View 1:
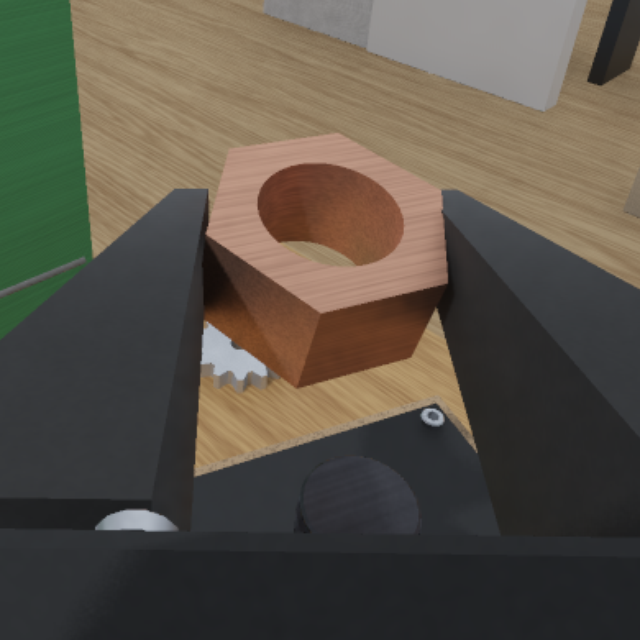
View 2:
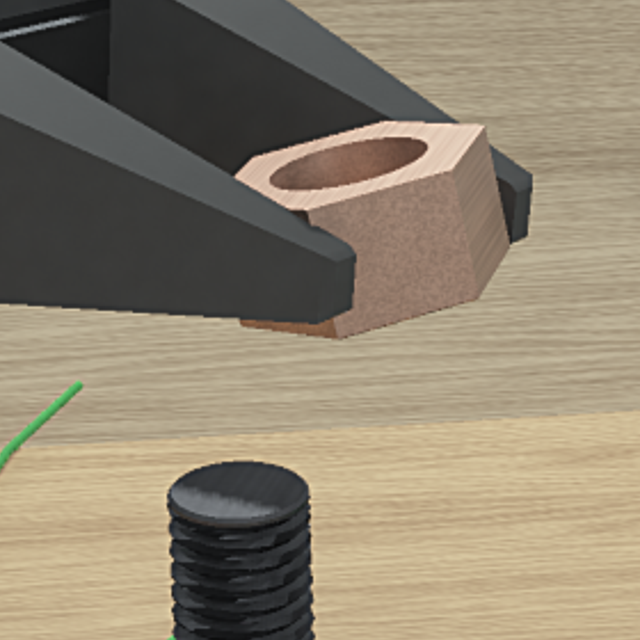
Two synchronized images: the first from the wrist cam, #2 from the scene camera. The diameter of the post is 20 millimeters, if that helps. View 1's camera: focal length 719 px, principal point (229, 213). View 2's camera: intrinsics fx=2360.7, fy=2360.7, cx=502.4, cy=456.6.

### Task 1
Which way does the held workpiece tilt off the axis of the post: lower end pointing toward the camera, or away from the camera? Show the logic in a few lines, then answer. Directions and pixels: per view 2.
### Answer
Lower end at (377, 288)
10 mm back along its center line: (360, 215)
If it were straight, that would be at (376, 214)
The difference has a component of 1.3 px away from the camera
At about 2.54 px/mm, that's 1.3 / 2.54 = 0.5 mm
Its upper end leans asin(0.5 / 10) = 3° that way, so its lower end points toward the camera
Answer: toward
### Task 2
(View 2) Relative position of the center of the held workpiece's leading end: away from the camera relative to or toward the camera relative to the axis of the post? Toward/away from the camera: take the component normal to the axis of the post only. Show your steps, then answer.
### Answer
View 2: lower end at (377, 288), post at (238, 488)
View 1: lower end at (307, 289), post at (360, 503)
Let g be the gap along the axis, d the offset away from view 2's camera, and s the offset to the right in view 2
s ≈ 19.0 mm
In view 2 it looks 25.3 mm out along the axis: 0.9 g + 0.43 d - 0.01 s = 25.3
In view 1 it looks 28.0 mm out along the axis: 0.6 g - 0.67 d + 0.44 s = 28.0
Solving: g = 29.6 mm, d = -2.8 mm
Answer: toward
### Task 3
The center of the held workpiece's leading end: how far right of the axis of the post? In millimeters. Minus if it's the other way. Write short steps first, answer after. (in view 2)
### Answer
Lower end at (377, 288), post at (238, 488)
Gap along the axis ≈ 29.6 mm
Pushed straight on, it lands at (379, 494)
Its miss has a component of 141.2 px right
Scale that way ≈ 7.43 px/mm
Offset = 141.2 / 7.43 = 19.0 mm
Answer: 19.0
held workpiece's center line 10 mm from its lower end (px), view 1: (320, 245)
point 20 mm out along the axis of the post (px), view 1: (378, 416)
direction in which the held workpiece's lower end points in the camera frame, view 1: [-0.11, 0.72, 0.69]
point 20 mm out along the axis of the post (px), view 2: (233, 351)
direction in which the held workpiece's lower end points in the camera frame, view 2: [0.20, 0.91, 0.38]
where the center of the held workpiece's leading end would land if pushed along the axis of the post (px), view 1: (292, 419)
